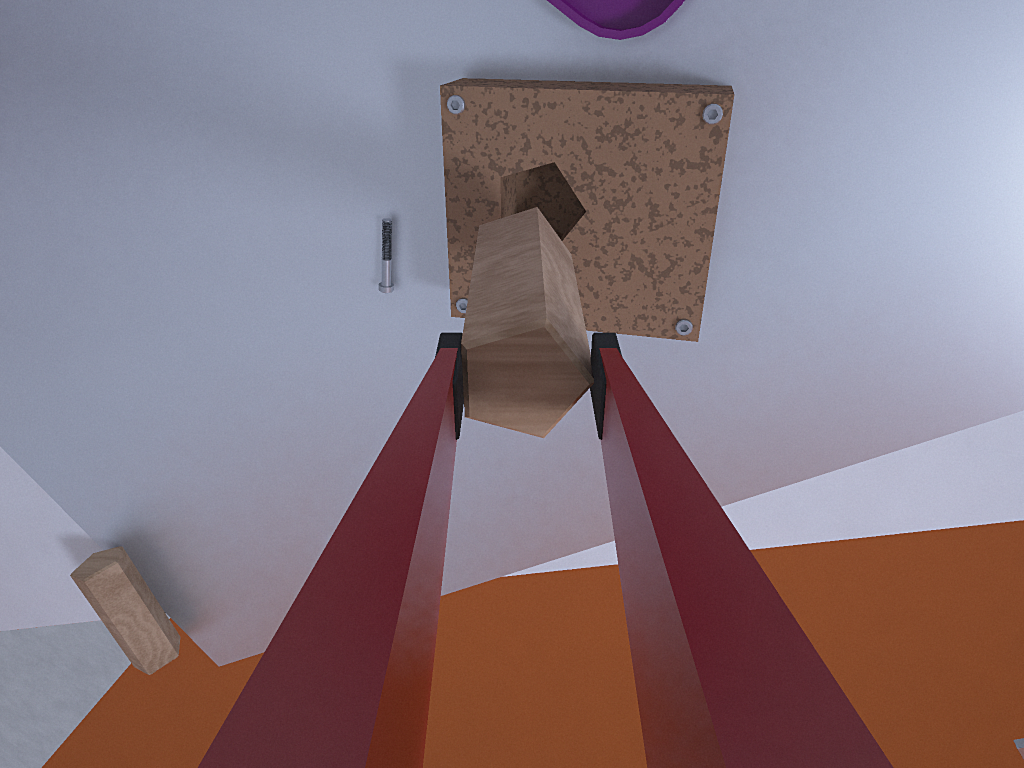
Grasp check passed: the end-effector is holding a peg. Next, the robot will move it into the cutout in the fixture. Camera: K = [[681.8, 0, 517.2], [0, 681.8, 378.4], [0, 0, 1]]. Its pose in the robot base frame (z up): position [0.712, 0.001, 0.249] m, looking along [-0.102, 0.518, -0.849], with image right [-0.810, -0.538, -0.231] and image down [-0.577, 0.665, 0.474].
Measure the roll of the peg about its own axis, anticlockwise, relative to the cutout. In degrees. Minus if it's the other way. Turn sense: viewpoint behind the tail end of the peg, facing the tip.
0
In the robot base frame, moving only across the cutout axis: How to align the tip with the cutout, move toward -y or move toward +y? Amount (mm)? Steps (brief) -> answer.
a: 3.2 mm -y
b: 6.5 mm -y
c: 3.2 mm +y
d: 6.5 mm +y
Move to the right ≈ 0.4 mm, along [-0.83, -0.55, 0.00]
Move toward the bottom of the picture ≈ -7.6 mm, along [-0.55, 0.83, 0.00]
y: 0.4 × -0.55 + -7.6 × 0.83 = -6.5 mm
Answer: b
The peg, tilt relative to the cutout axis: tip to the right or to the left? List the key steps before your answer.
Tip at [520, 253]
50 mm back along its center line: [521, 323]
If it were straight, that would be at [475, 316]
The difference has a component of 44.8 px to the right
At about 3.88 px/mm, that's 44.8 / 3.88 = 11.5 mm
Its tail end leans asin(11.5 / 50) = 13° that way, so its tip points to the left
Answer: left
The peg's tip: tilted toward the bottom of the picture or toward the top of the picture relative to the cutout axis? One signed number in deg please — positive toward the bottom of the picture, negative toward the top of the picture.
-1
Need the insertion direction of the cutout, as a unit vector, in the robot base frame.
[0.00, 0.00, -1.00]
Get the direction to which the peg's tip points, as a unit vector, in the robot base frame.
[0.21, 0.11, -0.97]
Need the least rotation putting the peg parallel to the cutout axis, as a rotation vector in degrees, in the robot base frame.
[-6, 12, 0]
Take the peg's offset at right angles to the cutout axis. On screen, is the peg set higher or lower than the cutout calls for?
lower
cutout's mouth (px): [538, 208]
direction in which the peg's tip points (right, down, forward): [0.00, -0.51, 0.86]
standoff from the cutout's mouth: 24.5 mm
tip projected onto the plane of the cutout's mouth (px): [537, 230]
